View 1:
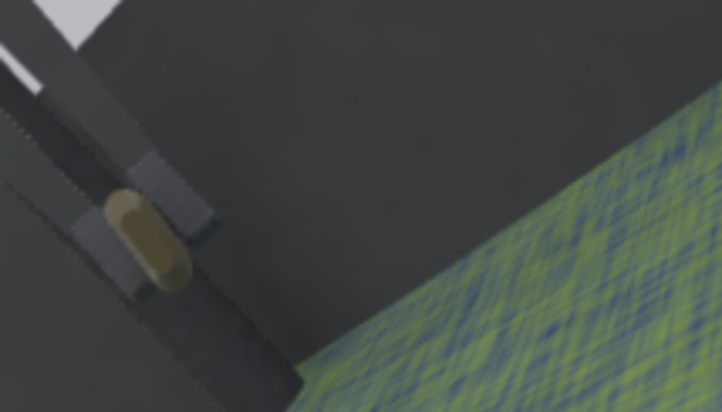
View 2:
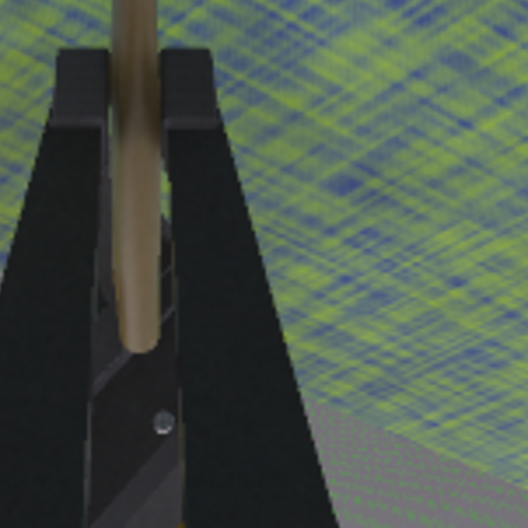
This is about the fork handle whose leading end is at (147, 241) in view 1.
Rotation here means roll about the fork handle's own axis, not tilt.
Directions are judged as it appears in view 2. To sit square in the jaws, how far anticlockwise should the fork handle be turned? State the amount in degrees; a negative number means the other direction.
-7
